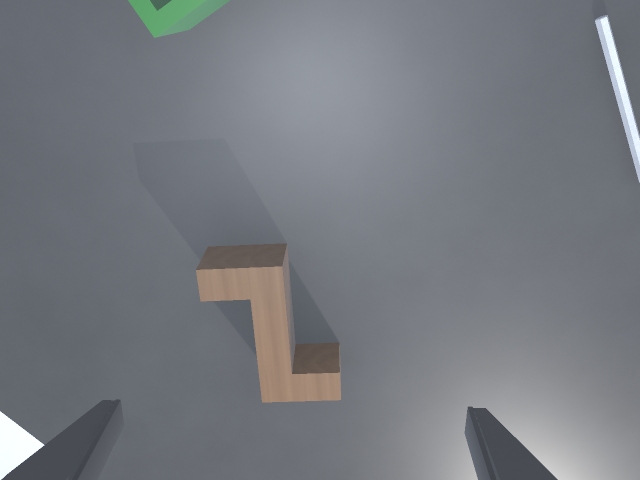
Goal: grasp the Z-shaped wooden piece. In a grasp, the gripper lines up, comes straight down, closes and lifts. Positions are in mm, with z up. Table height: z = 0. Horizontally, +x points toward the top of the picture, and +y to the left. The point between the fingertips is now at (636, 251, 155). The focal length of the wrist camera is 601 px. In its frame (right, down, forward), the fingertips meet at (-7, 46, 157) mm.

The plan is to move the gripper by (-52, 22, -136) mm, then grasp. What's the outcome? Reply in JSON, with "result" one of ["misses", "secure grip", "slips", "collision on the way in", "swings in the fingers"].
{"result": "secure grip"}

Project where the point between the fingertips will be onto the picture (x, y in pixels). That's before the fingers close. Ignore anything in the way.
(270, 324)

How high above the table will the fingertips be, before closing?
19 mm
